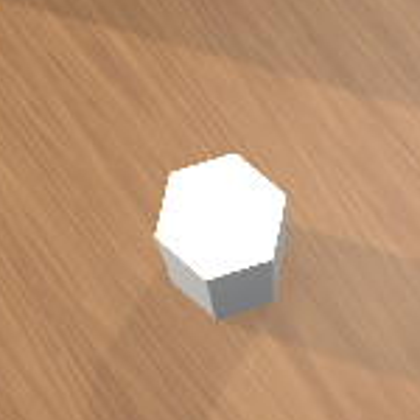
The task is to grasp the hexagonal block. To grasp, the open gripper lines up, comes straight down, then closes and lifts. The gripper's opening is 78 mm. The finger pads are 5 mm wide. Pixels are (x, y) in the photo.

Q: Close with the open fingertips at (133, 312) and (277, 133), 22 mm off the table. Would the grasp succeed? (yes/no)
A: yes
